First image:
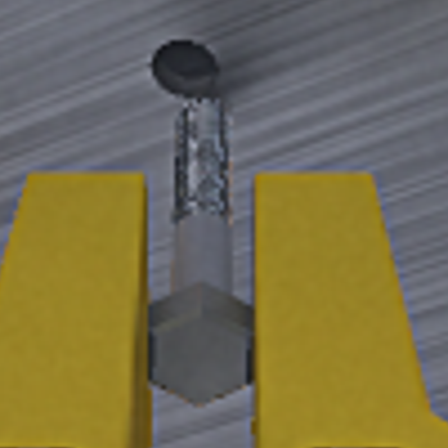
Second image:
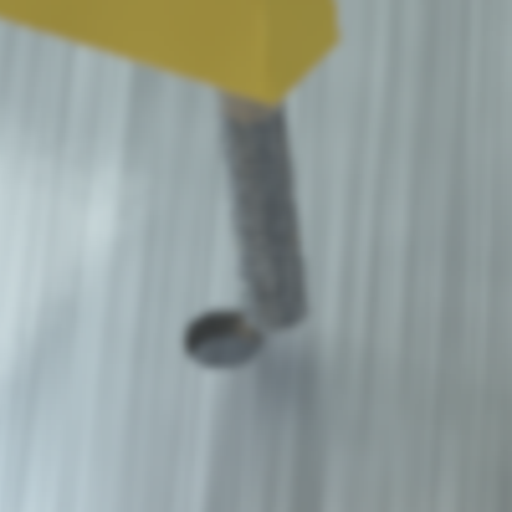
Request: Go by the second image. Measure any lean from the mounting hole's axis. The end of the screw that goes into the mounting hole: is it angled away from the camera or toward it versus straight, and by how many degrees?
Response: Toward the camera, 10°
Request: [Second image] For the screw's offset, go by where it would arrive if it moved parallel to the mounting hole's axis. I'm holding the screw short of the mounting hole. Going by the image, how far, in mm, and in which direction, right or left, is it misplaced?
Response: 4 mm, right
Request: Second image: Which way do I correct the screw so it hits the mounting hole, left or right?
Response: left
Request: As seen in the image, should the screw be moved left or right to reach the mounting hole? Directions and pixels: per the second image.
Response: Left
